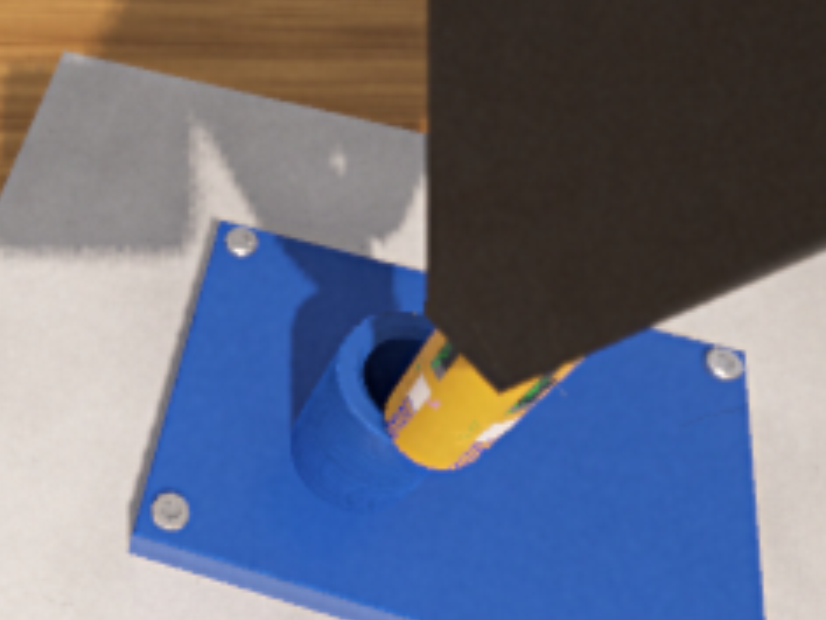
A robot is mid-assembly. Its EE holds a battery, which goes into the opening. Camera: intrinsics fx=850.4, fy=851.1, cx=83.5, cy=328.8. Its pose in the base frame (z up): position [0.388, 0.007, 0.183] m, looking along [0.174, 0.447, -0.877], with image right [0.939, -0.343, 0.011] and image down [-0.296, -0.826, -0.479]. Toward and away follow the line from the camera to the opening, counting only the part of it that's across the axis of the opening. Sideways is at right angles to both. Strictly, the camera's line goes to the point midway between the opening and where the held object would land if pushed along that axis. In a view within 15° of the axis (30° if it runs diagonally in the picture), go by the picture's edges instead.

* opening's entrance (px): (414, 376)
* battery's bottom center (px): (435, 423)
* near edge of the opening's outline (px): (386, 407)
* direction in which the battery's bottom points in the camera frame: [0.05, 0.47, 0.88]
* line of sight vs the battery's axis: 29 deg
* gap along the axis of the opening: 2.1 mm
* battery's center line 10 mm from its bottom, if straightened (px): (463, 394)
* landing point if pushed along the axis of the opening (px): (430, 428)

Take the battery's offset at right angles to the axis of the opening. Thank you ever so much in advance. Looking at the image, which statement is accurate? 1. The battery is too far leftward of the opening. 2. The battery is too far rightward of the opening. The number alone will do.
2

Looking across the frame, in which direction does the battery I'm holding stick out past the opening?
To the right.

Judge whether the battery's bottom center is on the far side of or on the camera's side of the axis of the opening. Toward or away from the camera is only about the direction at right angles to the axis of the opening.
camera's side

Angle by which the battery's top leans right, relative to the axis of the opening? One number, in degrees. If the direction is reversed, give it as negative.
-2

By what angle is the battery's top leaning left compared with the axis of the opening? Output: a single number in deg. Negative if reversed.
2

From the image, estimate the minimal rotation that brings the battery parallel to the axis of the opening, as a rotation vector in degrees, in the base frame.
[0, 3, 0]

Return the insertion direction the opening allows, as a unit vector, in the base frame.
[0.00, 0.00, -1.00]

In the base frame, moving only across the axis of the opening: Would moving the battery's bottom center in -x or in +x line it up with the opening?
+x
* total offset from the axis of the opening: 8.5 mm
